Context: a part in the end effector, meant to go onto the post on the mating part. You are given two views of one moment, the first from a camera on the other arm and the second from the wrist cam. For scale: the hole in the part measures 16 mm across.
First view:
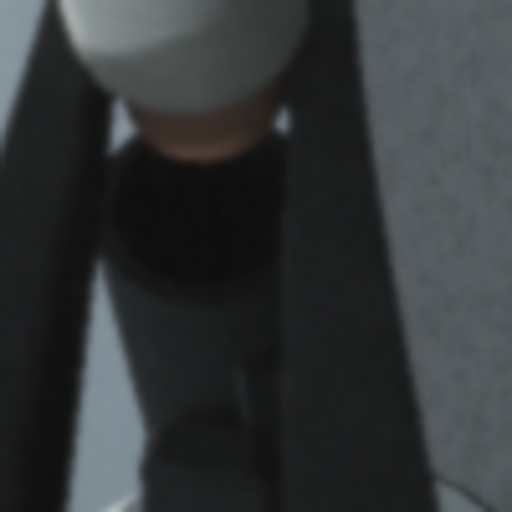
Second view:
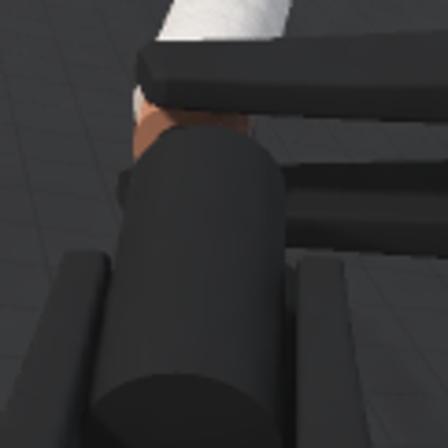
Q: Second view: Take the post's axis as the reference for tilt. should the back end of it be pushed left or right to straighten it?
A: left

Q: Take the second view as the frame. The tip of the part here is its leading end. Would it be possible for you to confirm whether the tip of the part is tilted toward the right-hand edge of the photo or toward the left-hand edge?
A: It is tilted toward the left-hand edge.

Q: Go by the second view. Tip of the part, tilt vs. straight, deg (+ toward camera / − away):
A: -1.7°

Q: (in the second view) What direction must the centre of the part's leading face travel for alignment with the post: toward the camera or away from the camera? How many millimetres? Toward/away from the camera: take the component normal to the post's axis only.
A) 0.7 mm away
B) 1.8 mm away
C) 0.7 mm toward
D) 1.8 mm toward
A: B

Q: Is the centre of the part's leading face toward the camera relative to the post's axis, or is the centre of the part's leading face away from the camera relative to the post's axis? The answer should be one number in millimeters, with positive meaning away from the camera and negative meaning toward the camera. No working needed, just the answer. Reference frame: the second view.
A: -1.8
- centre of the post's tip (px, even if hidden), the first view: (215, 130)
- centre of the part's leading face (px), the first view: (205, 203)
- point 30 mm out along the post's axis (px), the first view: (249, 276)
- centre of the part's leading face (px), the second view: (207, 192)
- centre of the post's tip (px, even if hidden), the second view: (172, 177)
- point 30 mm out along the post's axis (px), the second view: (126, 309)
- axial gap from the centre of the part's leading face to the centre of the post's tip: 3.8 mm
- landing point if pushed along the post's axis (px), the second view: (212, 178)
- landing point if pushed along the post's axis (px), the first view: (200, 183)
